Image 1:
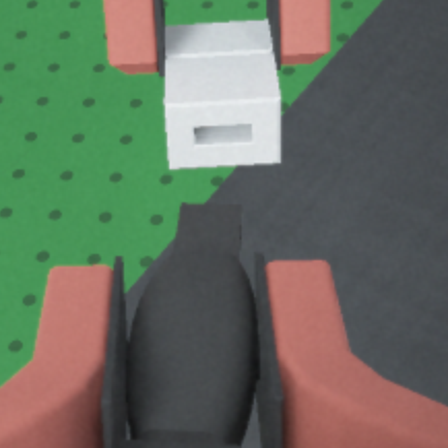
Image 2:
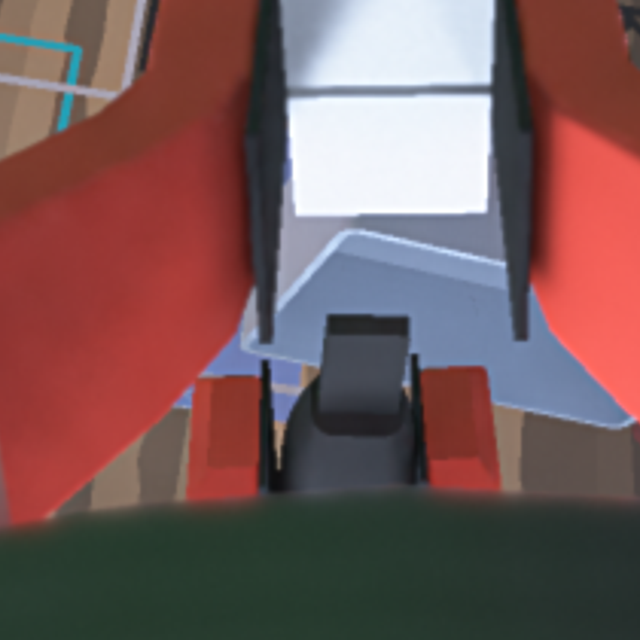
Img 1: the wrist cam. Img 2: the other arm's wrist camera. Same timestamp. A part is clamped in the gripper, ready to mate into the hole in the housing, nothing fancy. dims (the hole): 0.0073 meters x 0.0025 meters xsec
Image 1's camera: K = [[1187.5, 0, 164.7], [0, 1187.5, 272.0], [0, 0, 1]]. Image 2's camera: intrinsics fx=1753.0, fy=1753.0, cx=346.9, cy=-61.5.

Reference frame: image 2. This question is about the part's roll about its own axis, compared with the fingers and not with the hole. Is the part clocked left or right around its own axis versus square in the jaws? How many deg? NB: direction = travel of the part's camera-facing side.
0 degrees

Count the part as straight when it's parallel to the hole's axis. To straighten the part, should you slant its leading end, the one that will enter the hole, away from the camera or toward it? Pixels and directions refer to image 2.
away

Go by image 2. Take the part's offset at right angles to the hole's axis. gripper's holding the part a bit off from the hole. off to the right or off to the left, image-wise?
to the left

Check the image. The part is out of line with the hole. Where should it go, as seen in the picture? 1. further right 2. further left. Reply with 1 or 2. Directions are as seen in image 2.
1

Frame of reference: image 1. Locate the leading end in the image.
[211, 211]

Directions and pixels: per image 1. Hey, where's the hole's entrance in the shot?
[223, 135]

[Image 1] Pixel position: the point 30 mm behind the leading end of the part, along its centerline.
[187, 402]

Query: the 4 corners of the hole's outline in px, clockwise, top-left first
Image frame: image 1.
[194, 128], [253, 125], [253, 142], [195, 145]

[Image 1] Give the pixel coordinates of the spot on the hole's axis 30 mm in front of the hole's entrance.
[234, 279]

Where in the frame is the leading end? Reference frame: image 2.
[368, 324]

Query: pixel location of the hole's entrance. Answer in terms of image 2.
[390, 170]

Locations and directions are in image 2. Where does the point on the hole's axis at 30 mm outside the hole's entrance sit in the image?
[394, 404]

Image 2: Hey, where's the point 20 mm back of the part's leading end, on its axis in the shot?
[349, 453]

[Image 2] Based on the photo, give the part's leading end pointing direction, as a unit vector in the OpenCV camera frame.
[0.08, -0.73, -0.67]

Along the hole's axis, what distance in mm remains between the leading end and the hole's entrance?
17.9 mm

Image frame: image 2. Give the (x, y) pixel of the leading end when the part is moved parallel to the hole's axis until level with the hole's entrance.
[364, 177]

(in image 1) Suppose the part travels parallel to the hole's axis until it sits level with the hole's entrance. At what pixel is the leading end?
[207, 131]

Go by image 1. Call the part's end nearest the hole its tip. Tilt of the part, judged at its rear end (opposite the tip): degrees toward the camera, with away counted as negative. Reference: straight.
-3°
